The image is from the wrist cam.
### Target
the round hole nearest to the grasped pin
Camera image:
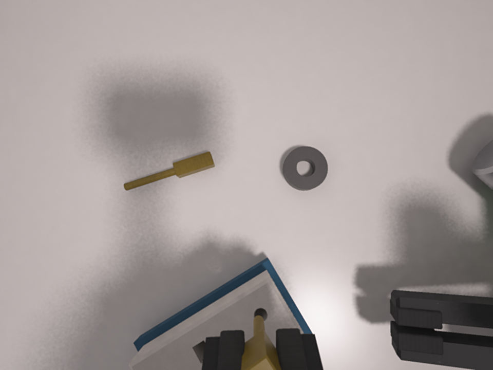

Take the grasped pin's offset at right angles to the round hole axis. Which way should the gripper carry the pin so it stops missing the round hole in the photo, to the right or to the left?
It should carry it to the right.
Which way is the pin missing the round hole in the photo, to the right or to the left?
It's missing it to the left.
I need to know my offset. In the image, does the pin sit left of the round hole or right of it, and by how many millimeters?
Left of it, 1.3 mm
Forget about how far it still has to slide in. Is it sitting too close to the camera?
Yes
